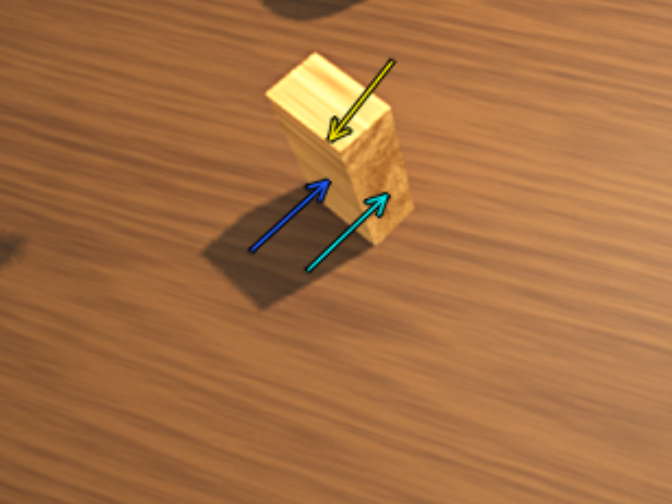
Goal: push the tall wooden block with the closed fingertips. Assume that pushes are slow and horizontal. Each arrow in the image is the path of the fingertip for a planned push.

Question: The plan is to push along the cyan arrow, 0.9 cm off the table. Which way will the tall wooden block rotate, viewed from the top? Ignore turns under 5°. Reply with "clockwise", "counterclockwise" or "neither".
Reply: counterclockwise
